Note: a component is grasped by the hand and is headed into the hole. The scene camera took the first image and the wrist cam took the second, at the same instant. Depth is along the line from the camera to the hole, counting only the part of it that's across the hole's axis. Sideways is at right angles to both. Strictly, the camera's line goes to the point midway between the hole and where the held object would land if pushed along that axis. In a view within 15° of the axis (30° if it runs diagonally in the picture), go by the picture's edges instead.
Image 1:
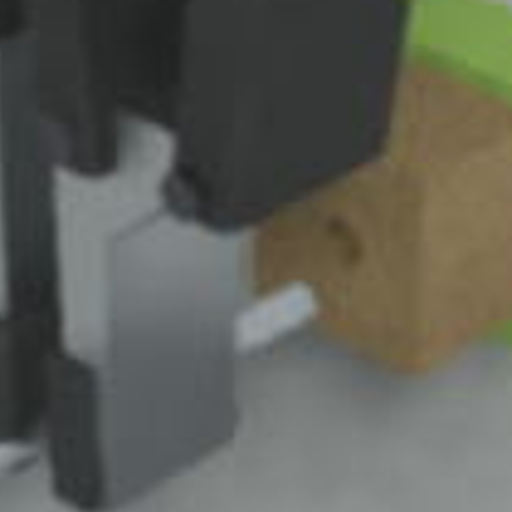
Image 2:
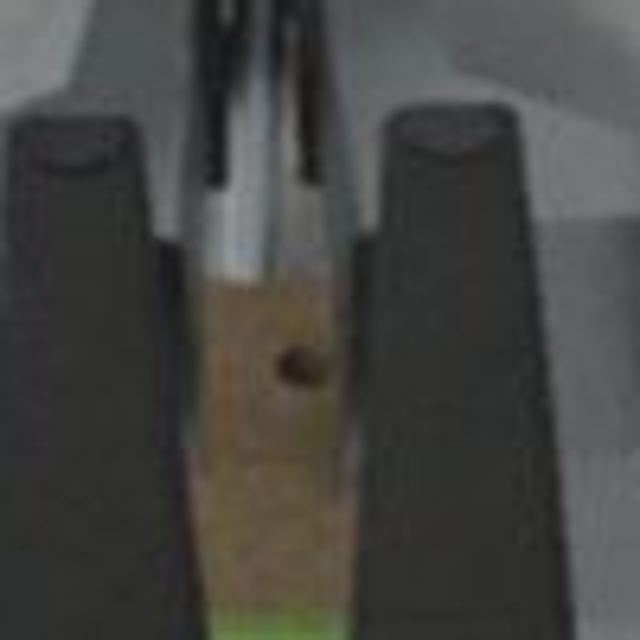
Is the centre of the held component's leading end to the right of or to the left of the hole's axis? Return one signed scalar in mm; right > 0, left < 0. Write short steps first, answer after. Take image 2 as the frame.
Leading end at [248, 271], hole at [306, 366]
Gap along the axis ≈ 10.7 mm
Pushed straight in, it lands at [252, 366]
Its miss has a component of 53.6 px left
Scale that way ≈ 11.6 px/mm
Offset = 53.6 / 11.6 = 4.6 mm
Final answer: -4.6
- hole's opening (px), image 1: [343, 243]
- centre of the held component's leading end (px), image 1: [304, 299]
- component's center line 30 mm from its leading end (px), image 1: [71, 424]
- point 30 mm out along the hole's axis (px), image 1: [135, 358]
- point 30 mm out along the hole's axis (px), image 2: [301, 69]
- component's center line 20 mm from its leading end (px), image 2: [257, 58]
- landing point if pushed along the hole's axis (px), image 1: [374, 260]
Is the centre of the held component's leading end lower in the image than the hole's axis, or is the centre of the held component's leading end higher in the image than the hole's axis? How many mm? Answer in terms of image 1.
lower, 3.2 mm
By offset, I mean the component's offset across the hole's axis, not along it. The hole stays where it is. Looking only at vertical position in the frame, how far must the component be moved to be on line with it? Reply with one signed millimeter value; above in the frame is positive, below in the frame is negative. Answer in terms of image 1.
+3.2 mm
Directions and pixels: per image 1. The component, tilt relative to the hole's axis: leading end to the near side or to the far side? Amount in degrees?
near side, 4 deg
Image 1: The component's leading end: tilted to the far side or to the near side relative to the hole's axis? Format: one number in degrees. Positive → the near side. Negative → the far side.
4
